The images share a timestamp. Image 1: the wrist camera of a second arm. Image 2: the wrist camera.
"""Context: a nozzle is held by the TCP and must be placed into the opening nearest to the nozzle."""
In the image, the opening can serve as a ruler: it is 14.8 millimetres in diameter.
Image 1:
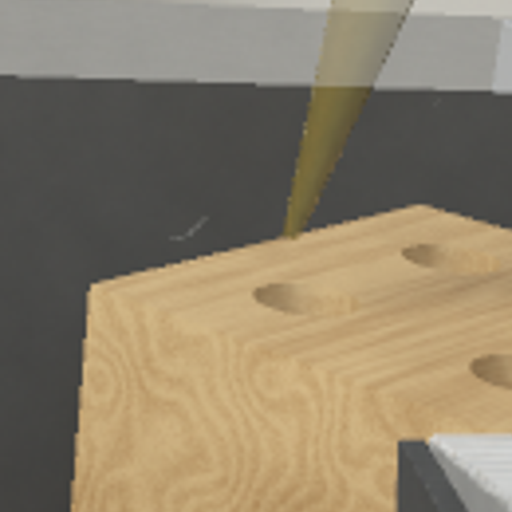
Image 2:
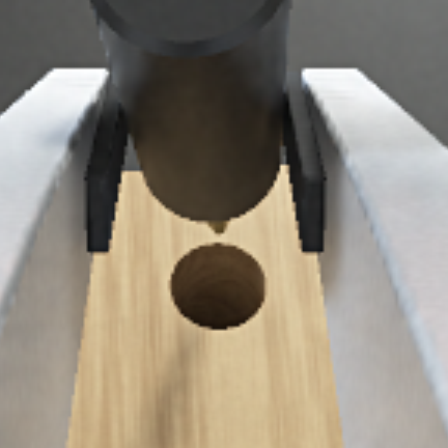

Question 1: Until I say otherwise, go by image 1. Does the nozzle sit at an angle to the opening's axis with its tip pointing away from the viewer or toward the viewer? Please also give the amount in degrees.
Toward, 9°
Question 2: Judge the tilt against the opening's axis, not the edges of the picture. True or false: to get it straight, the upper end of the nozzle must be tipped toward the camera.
True
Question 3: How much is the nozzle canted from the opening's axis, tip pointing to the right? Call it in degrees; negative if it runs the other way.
-12
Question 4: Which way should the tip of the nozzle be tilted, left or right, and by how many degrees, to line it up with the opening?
Right, 12 degrees
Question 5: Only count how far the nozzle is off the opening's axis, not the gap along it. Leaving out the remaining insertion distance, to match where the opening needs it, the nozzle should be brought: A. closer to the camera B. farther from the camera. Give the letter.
B
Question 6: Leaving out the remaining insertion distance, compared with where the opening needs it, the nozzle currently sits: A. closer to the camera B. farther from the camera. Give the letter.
A
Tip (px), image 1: (290, 238)
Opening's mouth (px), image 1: (306, 299)
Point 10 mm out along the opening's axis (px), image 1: (315, 229)
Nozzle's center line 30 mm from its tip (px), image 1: (364, 20)
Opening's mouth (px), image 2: (218, 285)
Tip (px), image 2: (218, 227)
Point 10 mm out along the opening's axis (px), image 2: (220, 256)
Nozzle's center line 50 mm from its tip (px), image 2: (206, 124)
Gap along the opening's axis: 10 mm
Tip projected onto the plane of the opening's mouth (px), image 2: (217, 255)
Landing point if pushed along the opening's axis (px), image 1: (282, 305)
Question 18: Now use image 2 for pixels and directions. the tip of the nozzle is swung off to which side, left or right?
right
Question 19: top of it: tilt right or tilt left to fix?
right
